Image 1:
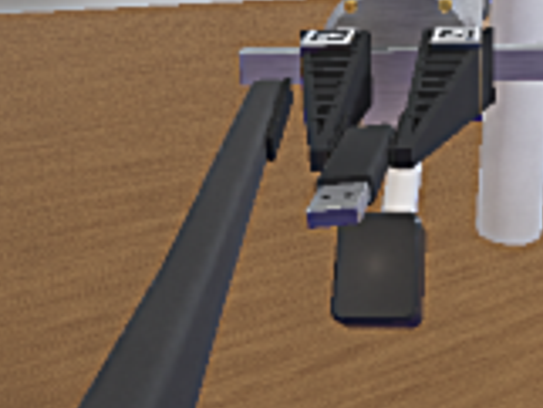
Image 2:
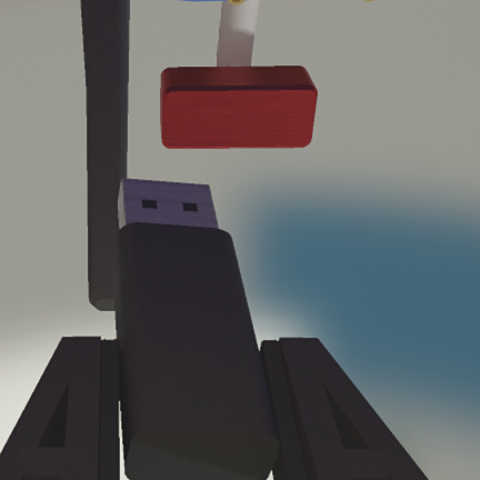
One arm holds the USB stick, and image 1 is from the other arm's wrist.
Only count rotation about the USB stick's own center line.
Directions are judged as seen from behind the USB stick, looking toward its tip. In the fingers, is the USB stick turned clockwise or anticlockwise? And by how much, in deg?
Clockwise, 7 degrees

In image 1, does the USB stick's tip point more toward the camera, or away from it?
Toward

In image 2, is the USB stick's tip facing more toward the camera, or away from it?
Away

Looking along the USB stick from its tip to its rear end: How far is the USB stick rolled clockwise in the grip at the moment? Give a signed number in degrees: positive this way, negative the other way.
-7

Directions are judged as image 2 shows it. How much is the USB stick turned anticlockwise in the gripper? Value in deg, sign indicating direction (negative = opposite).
-7

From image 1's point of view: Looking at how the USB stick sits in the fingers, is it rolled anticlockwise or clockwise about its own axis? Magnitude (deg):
Anticlockwise, 7 degrees
